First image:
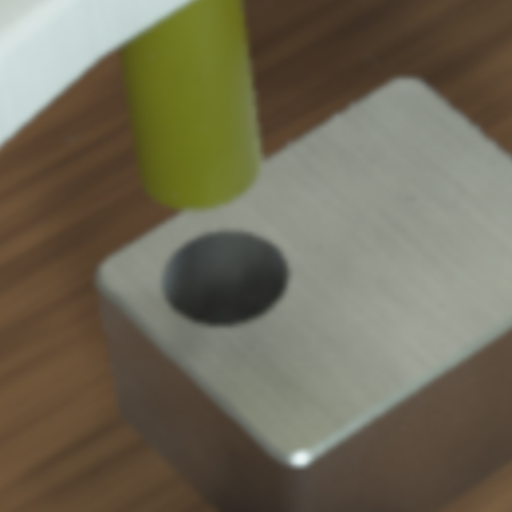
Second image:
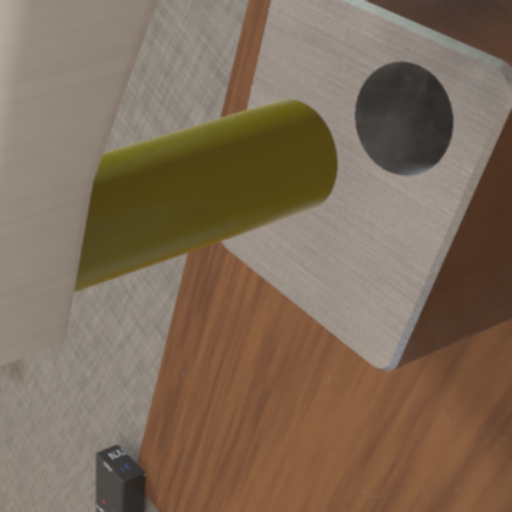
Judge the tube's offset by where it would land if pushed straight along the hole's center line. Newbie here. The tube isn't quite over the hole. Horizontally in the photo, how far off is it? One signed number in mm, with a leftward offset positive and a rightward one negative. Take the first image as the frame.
+1.5 mm

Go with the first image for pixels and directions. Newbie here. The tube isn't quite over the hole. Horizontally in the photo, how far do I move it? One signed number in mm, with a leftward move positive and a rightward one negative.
-1.5 mm

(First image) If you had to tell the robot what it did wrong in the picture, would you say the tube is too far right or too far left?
I'd say it's too far left.

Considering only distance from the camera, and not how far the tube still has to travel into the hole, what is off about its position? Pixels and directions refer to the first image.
It is too far from the camera

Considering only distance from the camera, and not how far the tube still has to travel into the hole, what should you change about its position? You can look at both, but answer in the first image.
Move it closer to the camera
